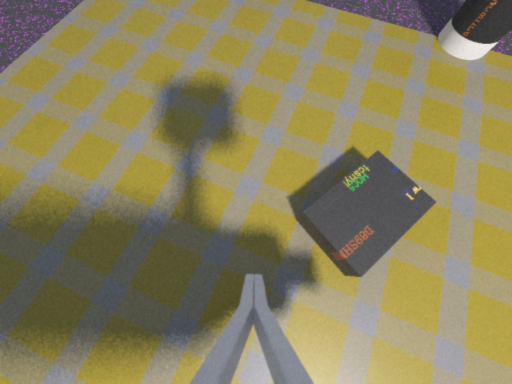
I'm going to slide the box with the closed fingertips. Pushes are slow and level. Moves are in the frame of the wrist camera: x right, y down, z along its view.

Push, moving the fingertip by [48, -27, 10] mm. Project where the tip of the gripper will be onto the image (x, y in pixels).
[334, 231]

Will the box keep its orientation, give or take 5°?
Yes
